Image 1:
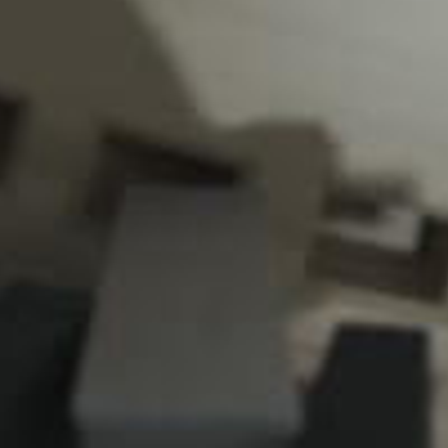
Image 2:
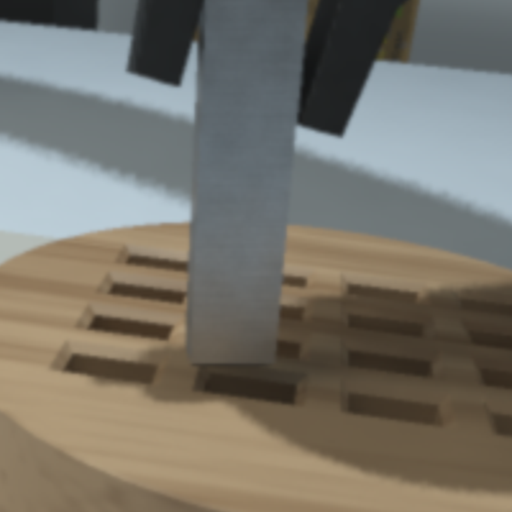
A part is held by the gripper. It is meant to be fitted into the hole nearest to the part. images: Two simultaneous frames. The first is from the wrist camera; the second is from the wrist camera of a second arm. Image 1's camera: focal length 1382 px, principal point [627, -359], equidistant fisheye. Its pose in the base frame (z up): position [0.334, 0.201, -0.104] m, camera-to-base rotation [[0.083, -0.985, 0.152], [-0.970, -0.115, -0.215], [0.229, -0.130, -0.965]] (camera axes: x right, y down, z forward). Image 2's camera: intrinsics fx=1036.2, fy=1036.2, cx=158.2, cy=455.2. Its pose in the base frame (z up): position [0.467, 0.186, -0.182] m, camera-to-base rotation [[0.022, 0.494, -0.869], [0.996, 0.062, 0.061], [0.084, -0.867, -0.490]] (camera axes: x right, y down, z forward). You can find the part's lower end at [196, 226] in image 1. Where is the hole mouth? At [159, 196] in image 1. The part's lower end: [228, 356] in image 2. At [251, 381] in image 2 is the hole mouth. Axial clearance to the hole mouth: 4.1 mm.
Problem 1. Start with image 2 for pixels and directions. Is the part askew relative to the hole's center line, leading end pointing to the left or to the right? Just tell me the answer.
right
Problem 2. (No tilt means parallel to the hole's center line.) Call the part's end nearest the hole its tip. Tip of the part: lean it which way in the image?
Left
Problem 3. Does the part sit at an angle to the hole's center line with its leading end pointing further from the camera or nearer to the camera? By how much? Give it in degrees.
further, 1°
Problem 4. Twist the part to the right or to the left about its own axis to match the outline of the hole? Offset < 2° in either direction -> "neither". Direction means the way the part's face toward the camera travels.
left
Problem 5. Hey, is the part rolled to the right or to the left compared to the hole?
right
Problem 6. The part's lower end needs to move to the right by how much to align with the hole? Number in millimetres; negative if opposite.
5.0
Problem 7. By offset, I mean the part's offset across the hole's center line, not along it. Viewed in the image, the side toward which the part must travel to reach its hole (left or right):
Right
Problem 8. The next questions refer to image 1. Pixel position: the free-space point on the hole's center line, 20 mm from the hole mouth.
[141, 246]
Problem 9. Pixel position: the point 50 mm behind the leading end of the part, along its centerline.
[191, 393]
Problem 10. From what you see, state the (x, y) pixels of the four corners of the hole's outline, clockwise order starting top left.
[98, 130], [242, 172], [220, 260], [78, 219]
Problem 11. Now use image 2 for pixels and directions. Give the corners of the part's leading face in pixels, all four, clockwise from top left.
[188, 347], [262, 346], [269, 365], [193, 365]
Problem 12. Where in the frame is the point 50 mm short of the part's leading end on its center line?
[247, 81]
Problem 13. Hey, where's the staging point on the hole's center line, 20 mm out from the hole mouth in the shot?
[265, 282]
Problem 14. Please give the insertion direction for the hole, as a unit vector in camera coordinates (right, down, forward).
[-0.08, 0.87, 0.49]
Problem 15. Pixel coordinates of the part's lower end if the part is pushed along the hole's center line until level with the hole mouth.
[226, 375]
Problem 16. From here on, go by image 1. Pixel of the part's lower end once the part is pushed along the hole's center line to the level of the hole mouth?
[198, 217]
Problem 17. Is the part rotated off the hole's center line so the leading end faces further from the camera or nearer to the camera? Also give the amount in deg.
further, 1°
